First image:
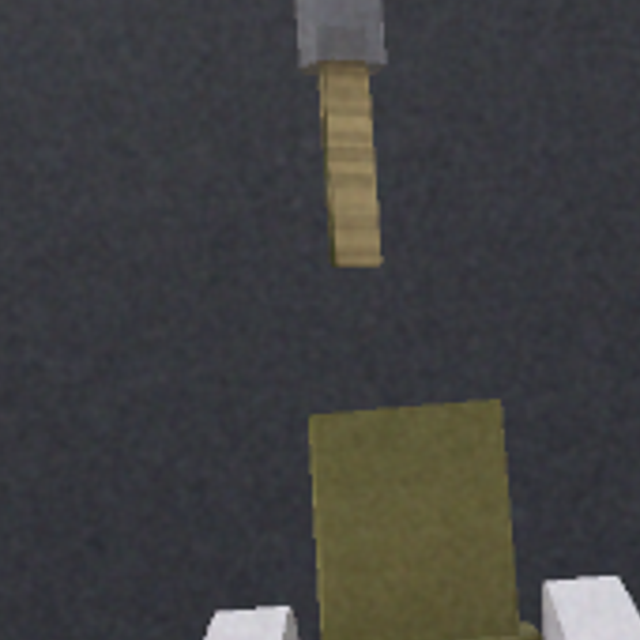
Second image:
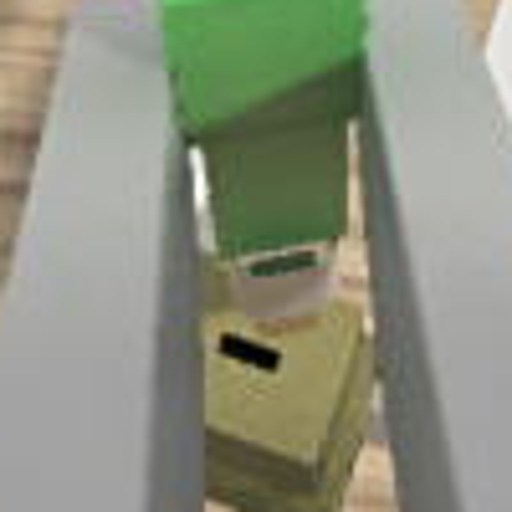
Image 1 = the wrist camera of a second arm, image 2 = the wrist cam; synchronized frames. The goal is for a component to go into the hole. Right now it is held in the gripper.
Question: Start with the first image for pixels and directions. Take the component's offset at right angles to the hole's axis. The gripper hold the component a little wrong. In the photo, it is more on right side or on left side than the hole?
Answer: Left side

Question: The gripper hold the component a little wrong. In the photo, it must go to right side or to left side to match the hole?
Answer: Right side

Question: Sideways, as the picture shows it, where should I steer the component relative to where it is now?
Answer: Further right
